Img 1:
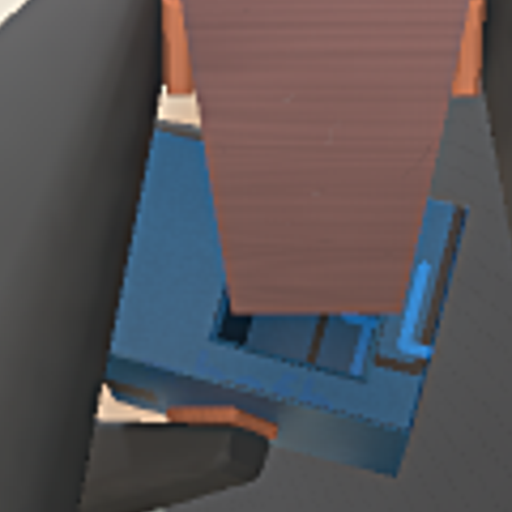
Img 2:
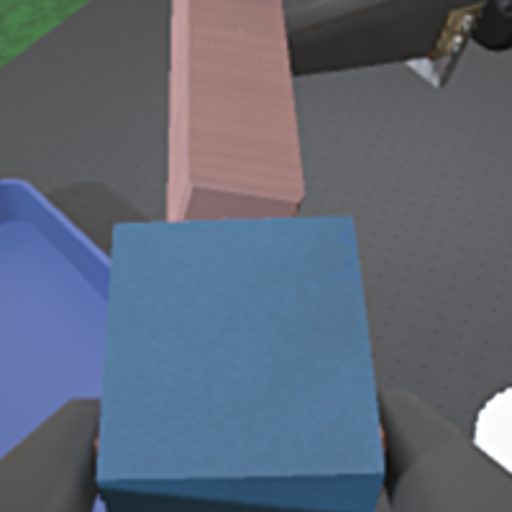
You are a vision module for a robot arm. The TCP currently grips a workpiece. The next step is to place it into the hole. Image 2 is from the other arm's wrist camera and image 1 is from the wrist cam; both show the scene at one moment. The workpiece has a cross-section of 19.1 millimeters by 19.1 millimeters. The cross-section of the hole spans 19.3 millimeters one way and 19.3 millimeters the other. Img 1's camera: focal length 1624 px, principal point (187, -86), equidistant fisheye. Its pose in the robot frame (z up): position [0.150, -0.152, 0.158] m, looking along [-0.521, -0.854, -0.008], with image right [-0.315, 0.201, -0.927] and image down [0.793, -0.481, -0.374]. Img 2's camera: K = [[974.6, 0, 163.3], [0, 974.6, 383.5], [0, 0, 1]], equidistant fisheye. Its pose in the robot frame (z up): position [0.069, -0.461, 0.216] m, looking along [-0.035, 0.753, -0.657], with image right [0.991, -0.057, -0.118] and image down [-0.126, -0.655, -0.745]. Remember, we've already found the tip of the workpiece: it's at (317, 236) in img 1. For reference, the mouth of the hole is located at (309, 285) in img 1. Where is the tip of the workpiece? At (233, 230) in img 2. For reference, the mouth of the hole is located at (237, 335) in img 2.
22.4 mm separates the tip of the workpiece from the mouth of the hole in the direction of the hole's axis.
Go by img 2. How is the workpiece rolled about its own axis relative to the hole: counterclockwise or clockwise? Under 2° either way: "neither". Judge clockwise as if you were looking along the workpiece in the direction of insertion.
Counterclockwise
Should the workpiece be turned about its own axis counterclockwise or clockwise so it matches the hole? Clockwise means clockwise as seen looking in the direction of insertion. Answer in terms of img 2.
Clockwise
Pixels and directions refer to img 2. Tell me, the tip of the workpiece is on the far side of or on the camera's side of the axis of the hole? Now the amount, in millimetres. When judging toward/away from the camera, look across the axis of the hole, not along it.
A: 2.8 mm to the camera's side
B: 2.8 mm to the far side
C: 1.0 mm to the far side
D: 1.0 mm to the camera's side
C
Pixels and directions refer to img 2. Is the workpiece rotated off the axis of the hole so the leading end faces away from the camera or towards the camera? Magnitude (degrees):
0°
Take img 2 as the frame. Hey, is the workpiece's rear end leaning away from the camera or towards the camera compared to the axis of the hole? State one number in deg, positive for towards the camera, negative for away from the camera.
0
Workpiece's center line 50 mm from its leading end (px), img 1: (321, 69)
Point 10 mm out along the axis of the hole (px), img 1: (309, 264)
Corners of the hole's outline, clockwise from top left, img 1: (258, 199), (400, 234), (363, 375), (216, 336)
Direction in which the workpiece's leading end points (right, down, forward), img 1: [0.07, 0.47, 0.88]
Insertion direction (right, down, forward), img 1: [0.07, 0.47, 0.88]
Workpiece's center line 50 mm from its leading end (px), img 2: (226, 51)
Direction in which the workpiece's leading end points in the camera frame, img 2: [-0.02, 0.83, -0.56]
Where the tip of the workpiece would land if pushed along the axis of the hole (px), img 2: (236, 339)
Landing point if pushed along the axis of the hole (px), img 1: (317, 286)
